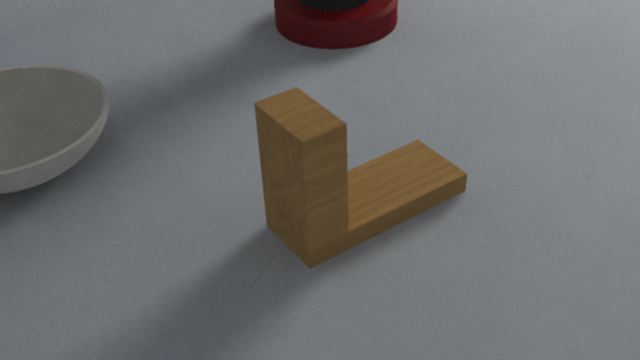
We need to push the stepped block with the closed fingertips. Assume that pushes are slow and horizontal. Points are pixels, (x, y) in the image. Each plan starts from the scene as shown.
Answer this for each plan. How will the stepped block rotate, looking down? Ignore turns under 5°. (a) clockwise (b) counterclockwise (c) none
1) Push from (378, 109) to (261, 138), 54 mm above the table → b
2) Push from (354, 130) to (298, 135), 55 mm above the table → c
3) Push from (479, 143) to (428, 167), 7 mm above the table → c
